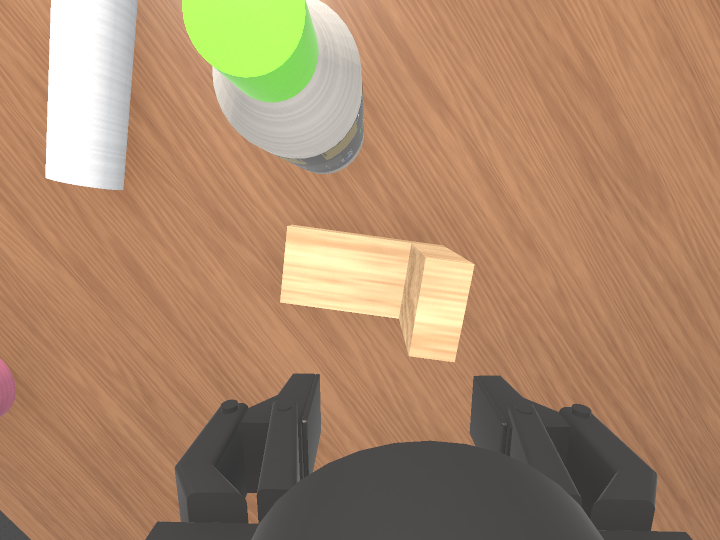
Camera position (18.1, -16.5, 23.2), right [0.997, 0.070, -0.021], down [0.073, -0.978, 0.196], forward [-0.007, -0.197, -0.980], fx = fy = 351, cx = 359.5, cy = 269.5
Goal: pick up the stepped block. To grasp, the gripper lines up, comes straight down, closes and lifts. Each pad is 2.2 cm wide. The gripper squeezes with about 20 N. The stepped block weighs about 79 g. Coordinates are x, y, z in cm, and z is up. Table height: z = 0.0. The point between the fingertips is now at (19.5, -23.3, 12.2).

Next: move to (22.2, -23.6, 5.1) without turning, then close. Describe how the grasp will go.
It's held firmly, and lifts cleanly.
